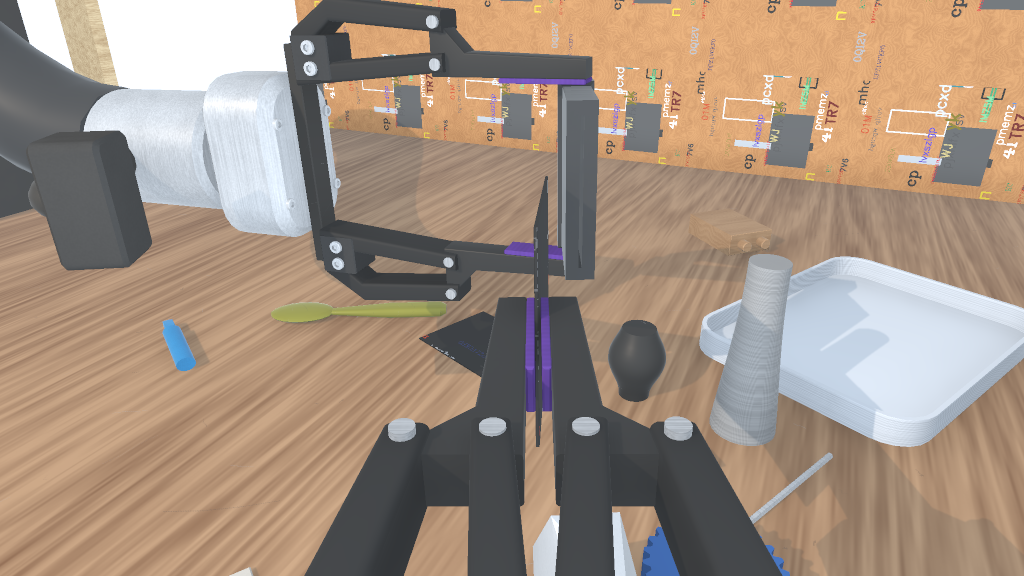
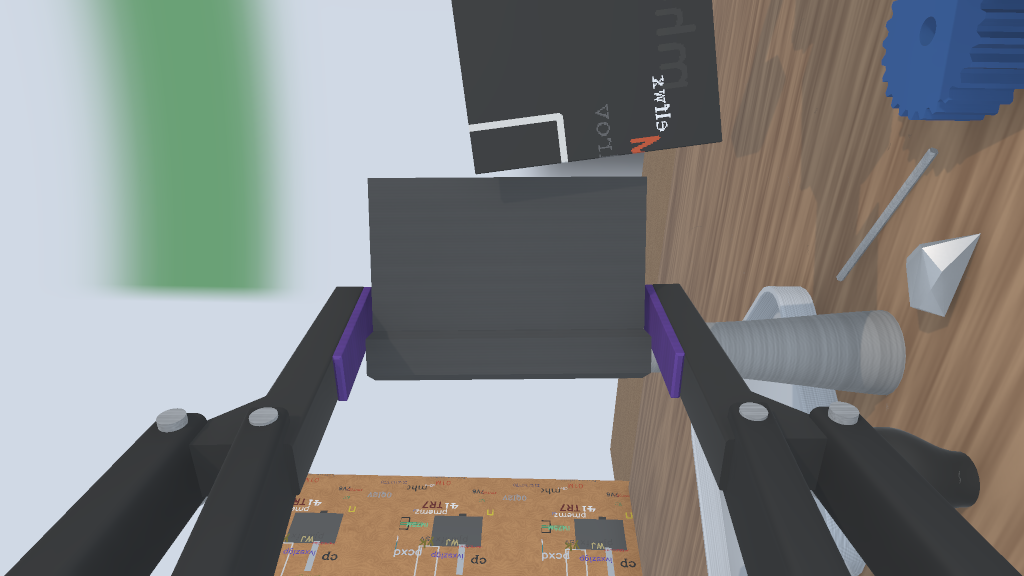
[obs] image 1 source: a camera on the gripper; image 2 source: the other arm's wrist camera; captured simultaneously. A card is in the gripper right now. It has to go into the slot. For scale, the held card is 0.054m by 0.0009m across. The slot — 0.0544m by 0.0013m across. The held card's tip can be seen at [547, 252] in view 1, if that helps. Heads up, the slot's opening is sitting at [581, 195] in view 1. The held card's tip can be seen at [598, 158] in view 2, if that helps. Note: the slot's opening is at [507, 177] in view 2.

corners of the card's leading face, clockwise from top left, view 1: [545, 180], [548, 180], [548, 321], [546, 321]
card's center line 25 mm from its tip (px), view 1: [544, 272]
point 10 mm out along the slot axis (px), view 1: [583, 203]
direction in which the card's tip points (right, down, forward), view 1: [0.07, -0.29, 0.95]
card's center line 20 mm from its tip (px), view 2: [588, 63]
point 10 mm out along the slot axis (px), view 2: [507, 134]
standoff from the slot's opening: 3.7 mm
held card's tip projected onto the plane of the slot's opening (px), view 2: [598, 175]
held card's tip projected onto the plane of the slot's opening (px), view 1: [546, 249]
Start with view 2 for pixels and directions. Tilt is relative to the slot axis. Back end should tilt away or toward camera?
away
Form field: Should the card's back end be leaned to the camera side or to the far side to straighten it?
The back end should be leaned 3° to the far side.
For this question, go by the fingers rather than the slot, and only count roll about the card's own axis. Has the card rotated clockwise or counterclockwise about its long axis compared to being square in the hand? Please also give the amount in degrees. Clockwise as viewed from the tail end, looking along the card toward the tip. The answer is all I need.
0°
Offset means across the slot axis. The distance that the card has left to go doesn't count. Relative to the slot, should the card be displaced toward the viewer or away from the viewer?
Away from the viewer
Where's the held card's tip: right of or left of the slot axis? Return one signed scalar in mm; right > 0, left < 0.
20.5
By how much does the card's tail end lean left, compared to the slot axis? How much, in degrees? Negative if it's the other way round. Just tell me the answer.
7
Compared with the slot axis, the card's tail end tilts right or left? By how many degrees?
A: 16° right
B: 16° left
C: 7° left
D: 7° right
C
